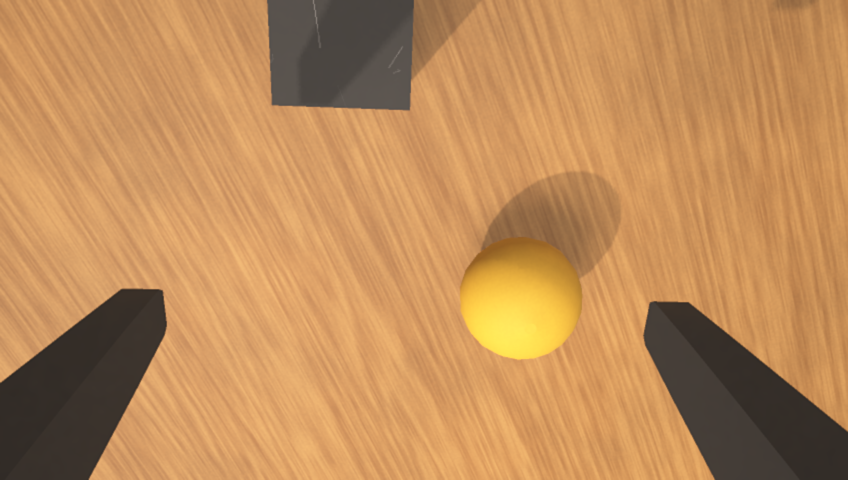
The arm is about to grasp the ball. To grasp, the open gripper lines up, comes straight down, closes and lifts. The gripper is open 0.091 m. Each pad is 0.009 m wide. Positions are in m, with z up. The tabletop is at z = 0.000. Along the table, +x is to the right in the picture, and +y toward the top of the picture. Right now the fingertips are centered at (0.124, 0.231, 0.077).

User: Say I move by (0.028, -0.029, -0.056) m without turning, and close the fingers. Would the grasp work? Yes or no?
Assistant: Yes

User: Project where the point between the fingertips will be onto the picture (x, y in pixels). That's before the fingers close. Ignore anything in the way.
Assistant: (507, 303)
